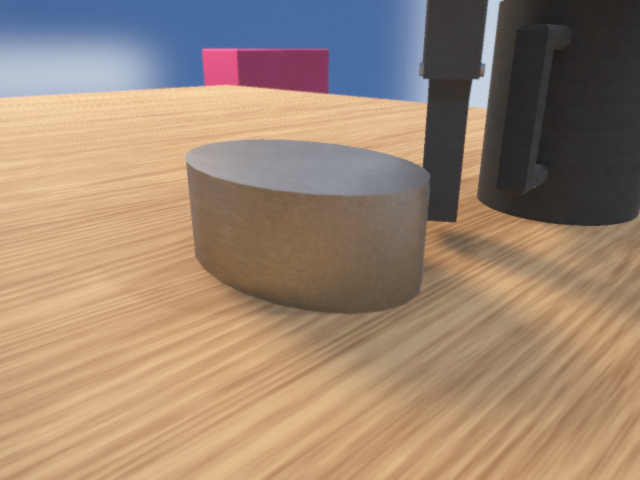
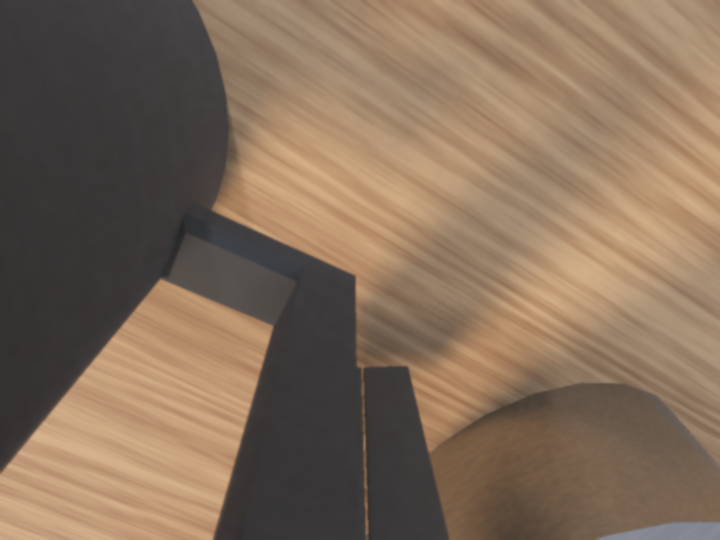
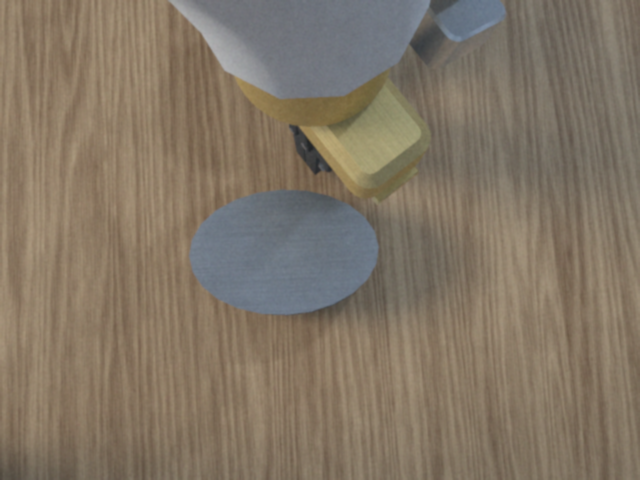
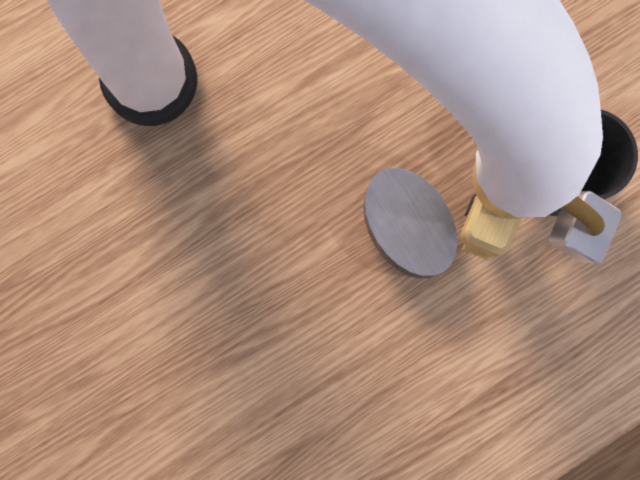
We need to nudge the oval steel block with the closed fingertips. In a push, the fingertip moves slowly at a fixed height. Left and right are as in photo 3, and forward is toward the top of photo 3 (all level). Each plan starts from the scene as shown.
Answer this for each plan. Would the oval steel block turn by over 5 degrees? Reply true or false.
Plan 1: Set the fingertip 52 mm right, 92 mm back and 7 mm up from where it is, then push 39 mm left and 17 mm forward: false
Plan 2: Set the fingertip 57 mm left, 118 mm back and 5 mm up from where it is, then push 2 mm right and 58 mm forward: true
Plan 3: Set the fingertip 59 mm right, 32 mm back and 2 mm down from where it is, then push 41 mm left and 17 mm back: false
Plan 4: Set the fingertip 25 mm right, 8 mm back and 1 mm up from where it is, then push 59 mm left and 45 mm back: true
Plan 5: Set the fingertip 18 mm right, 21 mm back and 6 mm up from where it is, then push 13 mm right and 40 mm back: true
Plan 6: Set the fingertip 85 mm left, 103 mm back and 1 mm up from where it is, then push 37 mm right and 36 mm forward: true
